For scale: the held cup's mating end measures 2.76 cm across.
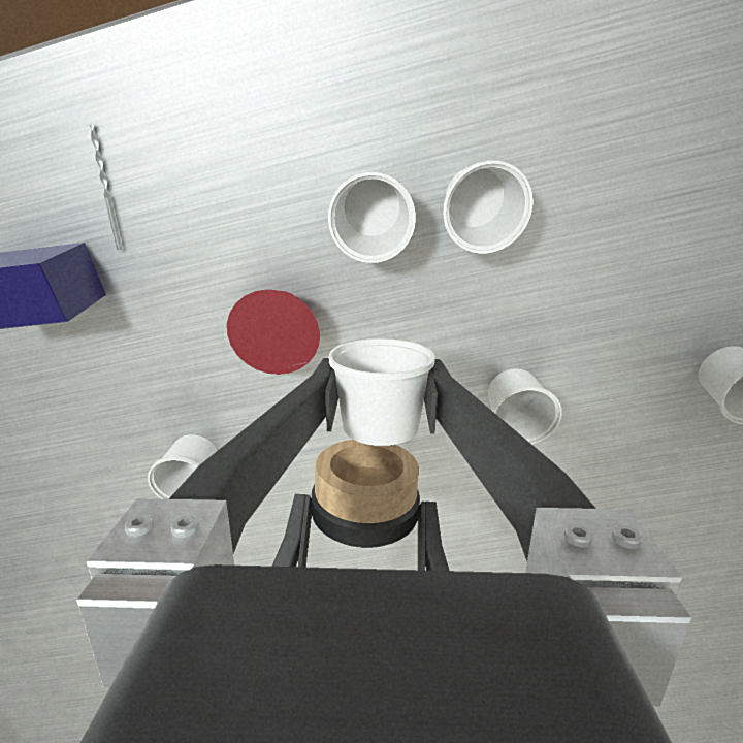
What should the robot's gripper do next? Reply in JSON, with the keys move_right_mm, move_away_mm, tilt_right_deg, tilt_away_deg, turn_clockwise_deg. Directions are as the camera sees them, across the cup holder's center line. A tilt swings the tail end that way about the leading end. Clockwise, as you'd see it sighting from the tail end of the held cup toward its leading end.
{"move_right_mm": -4.4, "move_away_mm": 9.1, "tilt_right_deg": 2, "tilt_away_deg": 0, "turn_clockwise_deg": 0}

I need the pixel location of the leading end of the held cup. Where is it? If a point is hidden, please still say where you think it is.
[380, 426]

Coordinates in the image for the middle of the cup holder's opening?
[367, 464]

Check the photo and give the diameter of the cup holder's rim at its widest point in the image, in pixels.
74 px

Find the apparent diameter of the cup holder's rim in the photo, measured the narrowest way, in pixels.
41 px

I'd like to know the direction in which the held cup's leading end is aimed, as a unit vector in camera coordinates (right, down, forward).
[0.00, 0.93, 0.37]

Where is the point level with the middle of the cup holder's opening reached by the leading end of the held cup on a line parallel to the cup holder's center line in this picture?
[377, 477]
